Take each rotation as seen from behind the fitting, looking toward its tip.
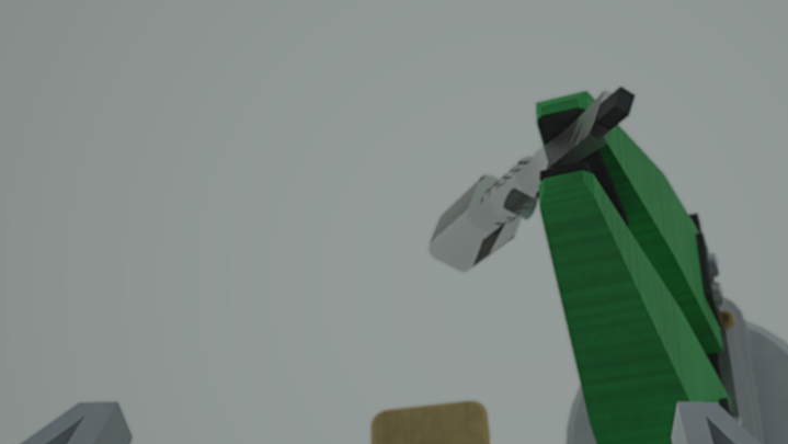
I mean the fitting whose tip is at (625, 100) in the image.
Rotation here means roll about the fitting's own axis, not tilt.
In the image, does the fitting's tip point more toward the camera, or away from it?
Toward
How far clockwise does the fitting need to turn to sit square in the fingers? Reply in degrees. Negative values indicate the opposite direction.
14
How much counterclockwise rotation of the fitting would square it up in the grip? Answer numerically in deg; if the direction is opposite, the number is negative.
-14
